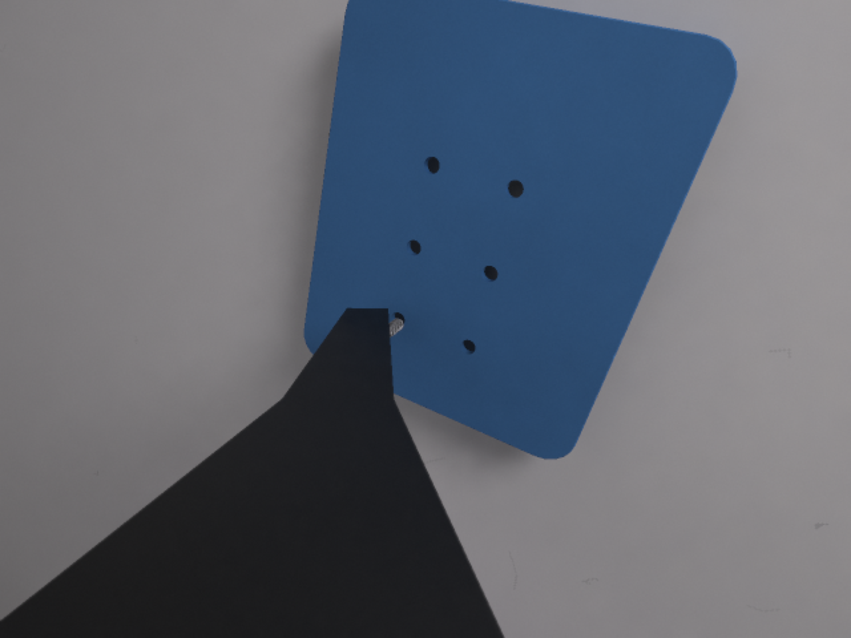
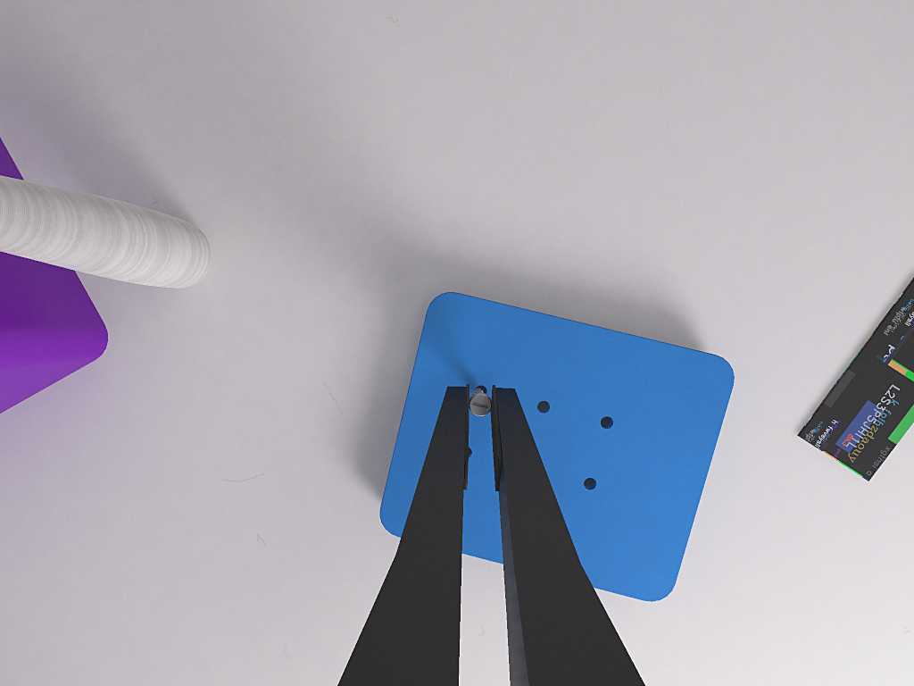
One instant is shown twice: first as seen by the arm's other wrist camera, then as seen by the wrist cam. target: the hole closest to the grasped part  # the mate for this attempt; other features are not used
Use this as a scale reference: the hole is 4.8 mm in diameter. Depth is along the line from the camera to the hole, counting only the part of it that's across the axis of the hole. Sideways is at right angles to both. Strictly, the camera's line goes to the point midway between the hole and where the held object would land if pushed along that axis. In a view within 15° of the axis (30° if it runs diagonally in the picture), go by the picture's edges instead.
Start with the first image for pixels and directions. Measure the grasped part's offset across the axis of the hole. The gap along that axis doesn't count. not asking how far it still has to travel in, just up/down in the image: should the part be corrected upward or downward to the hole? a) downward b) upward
b
